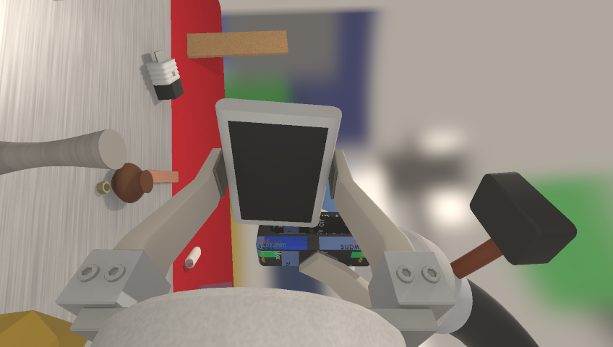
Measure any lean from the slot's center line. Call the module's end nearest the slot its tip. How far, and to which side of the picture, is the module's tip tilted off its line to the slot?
4° to the left
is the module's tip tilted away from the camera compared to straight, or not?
yes
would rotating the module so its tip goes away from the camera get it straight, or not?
no
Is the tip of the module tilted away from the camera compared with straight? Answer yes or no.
yes
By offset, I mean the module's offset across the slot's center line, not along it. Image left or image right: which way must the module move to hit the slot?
Image right
